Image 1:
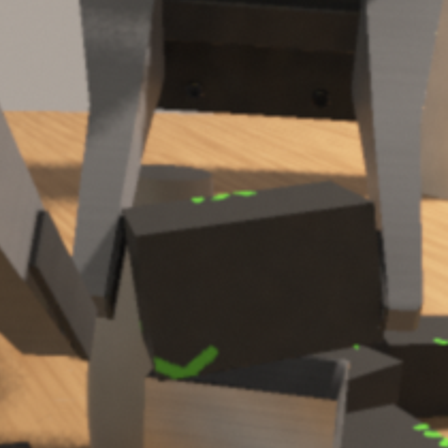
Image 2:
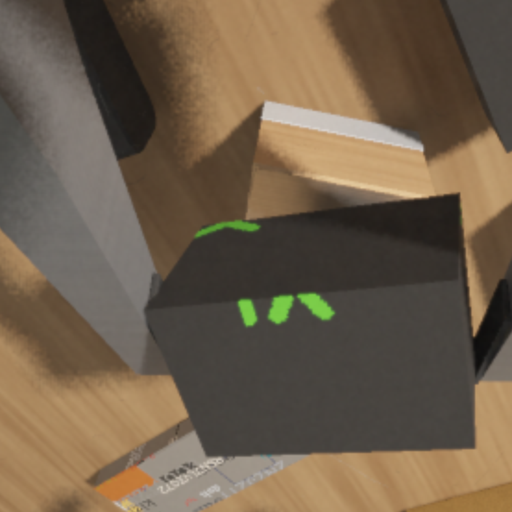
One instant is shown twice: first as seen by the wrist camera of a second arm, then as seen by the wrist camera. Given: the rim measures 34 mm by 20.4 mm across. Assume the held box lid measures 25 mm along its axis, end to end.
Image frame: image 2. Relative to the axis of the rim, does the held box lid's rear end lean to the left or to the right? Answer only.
left
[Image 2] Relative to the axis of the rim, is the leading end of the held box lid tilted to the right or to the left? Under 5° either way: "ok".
right
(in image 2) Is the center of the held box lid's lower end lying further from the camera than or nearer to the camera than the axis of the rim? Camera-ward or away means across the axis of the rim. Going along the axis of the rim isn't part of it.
nearer
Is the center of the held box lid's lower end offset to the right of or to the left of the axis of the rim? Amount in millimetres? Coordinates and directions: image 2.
right, 1.1 mm
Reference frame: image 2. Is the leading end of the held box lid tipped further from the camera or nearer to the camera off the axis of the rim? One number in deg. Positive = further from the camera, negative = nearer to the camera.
+2
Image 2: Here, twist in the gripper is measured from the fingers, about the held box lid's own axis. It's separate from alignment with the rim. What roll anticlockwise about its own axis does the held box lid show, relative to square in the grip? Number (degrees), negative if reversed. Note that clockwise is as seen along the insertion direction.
+13
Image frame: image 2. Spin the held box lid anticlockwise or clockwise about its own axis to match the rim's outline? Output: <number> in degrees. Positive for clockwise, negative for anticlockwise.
+23
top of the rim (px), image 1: (251, 368)
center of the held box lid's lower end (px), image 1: (258, 339)
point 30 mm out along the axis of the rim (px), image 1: (261, 207)
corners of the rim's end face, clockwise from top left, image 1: (176, 339), (349, 360), (337, 401), (145, 377)
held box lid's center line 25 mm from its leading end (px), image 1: (242, 207)
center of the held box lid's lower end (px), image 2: (341, 285)
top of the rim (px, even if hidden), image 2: (335, 293)
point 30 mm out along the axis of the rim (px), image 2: (337, 413)
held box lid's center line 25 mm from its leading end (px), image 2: (314, 379)
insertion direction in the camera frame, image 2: [0.00, -0.63, 0.77]
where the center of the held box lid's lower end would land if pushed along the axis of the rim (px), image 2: (341, 272)
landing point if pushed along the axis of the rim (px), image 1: (257, 360)
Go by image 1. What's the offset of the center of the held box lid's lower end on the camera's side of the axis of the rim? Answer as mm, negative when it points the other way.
-4.4
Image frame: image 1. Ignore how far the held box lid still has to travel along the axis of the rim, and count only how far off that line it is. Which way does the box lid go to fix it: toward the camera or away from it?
Toward the camera, 4.4 mm.
